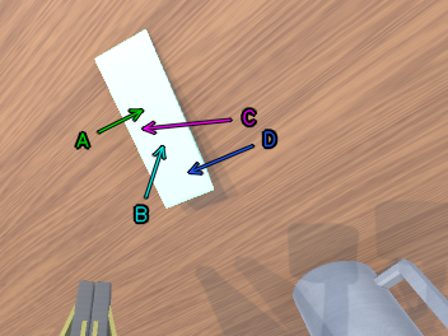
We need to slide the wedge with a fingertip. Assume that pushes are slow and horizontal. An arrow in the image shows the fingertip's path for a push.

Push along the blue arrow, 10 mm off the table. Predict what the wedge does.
It slides, and turns clockwise by about 20° (seen from above).
